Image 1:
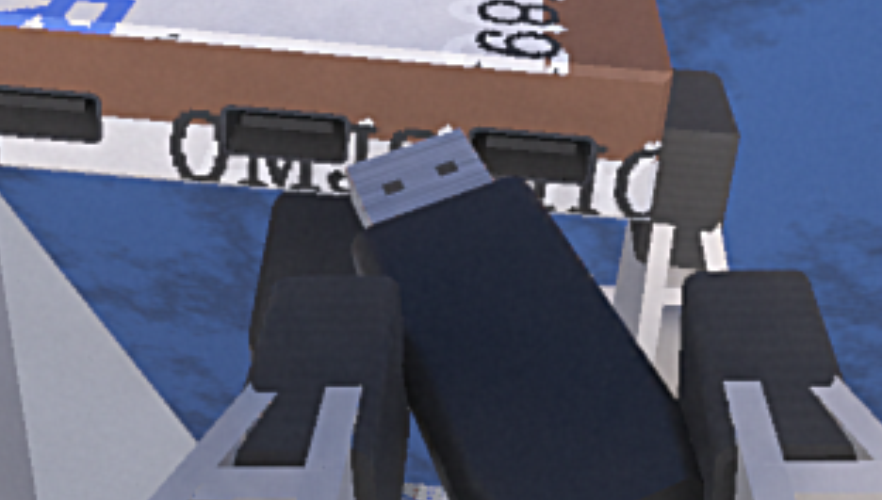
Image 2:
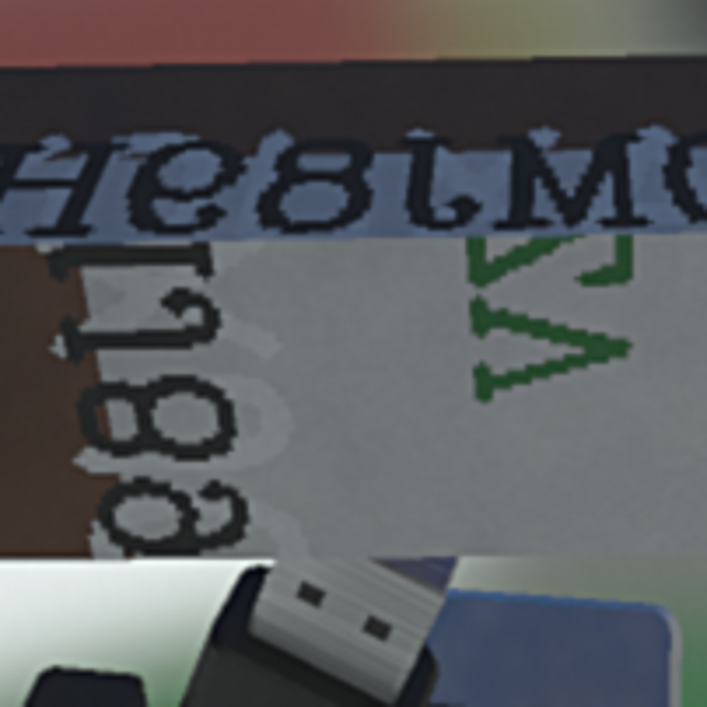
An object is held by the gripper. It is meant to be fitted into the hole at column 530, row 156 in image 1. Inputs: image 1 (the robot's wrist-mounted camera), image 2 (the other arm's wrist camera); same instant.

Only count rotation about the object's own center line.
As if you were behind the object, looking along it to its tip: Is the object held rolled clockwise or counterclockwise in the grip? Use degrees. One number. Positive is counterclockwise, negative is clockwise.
7
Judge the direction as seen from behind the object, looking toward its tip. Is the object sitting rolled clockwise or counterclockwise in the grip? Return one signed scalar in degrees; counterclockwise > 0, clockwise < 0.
7
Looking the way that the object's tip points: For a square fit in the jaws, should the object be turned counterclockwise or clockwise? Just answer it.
Clockwise
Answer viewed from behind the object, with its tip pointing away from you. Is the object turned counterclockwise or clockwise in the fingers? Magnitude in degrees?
Counterclockwise, 7°
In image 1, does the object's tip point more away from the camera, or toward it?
Away
